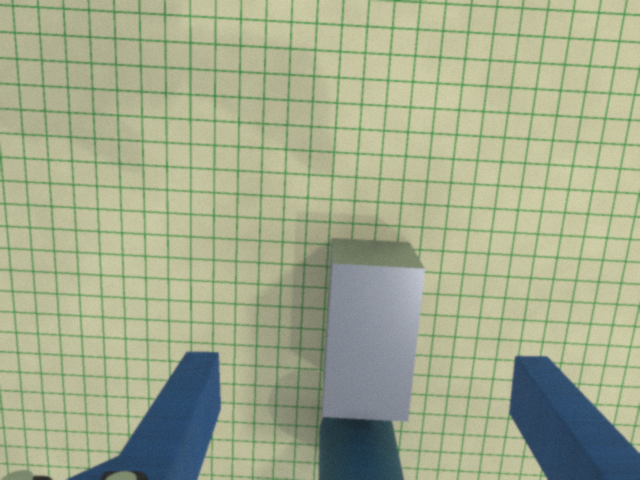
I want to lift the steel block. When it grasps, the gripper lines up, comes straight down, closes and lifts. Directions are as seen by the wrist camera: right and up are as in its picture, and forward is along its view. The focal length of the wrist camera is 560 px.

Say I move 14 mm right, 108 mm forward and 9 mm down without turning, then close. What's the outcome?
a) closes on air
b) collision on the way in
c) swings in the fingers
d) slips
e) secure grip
e

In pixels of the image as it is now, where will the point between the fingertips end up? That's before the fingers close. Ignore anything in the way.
(378, 339)

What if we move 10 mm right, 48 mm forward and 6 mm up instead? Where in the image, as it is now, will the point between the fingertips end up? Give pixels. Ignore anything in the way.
(385, 326)
